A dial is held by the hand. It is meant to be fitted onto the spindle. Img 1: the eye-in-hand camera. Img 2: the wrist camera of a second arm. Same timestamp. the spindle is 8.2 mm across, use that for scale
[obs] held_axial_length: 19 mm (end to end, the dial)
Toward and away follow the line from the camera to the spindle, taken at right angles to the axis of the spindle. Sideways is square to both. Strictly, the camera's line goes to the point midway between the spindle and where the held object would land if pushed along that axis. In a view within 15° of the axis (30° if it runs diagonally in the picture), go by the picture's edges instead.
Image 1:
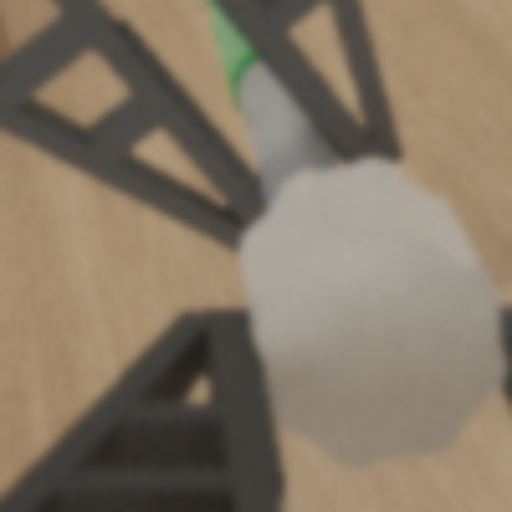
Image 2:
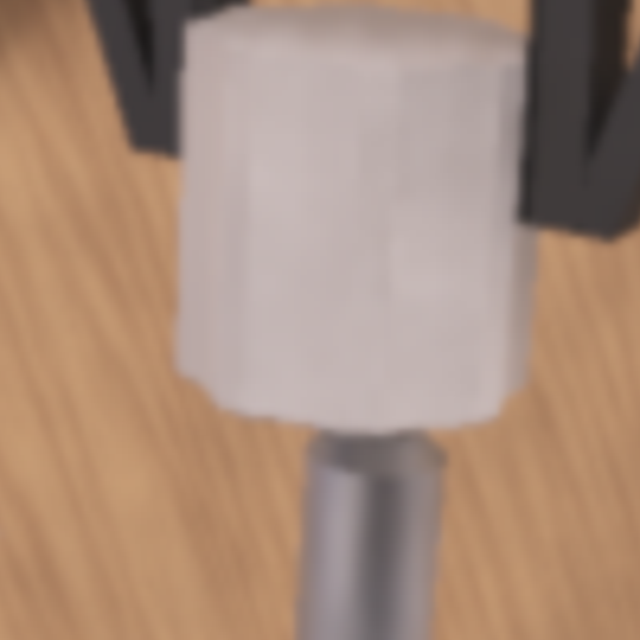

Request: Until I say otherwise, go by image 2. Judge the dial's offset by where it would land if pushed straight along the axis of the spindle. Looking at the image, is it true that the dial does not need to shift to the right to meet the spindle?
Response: No

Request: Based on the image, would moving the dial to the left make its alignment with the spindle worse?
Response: Yes
